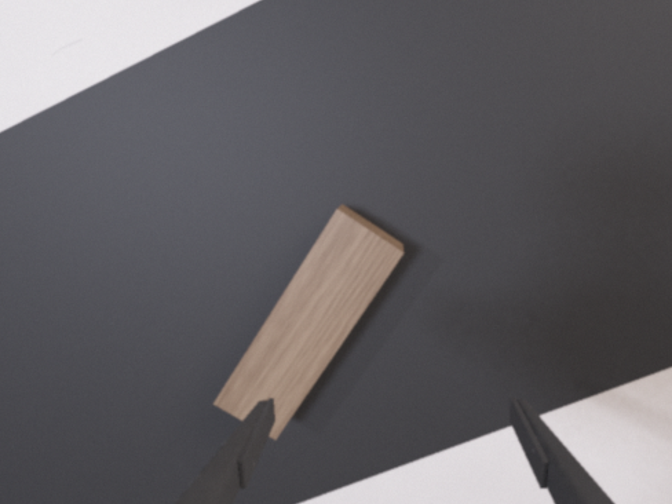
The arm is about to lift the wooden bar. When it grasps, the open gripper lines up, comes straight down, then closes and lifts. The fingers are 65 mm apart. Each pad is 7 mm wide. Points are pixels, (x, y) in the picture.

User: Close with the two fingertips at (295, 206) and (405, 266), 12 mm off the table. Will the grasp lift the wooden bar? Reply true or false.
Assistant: true
